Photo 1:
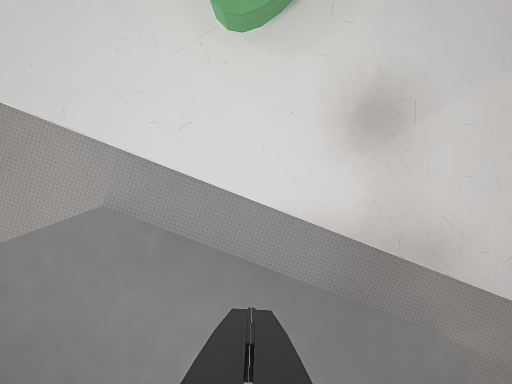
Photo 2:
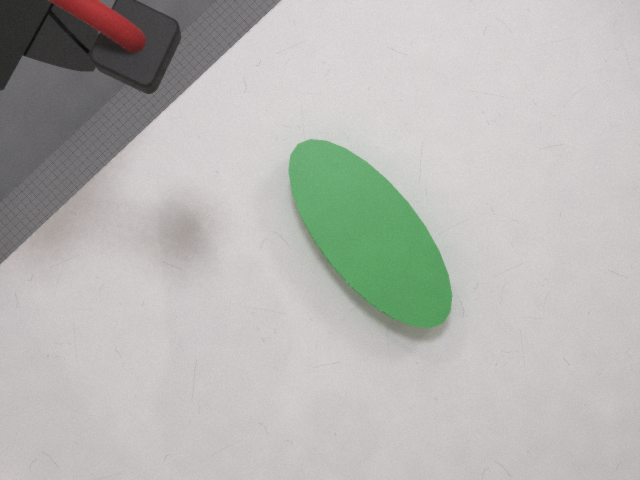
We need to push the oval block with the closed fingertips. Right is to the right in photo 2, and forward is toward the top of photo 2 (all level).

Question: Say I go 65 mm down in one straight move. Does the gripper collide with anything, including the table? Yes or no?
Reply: No
